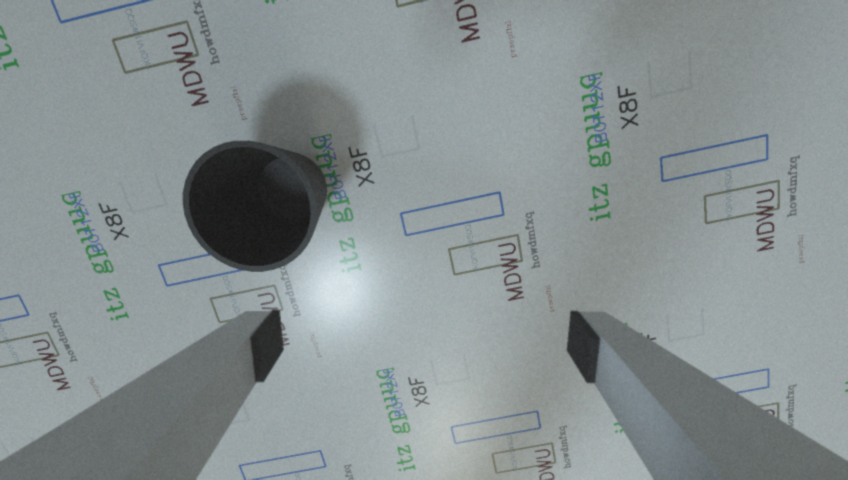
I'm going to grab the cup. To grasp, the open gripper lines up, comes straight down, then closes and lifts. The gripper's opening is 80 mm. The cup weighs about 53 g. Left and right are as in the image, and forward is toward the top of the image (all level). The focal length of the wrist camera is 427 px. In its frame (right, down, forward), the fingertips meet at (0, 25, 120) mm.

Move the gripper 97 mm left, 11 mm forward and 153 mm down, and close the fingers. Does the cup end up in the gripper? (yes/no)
yes

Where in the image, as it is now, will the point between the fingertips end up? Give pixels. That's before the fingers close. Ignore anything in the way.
(268, 197)

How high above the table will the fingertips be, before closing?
48 mm

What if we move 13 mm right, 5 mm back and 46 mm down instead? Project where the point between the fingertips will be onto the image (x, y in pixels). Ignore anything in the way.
(458, 286)

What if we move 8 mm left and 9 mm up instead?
(394, 345)

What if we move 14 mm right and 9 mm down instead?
(471, 315)

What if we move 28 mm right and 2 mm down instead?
(522, 326)
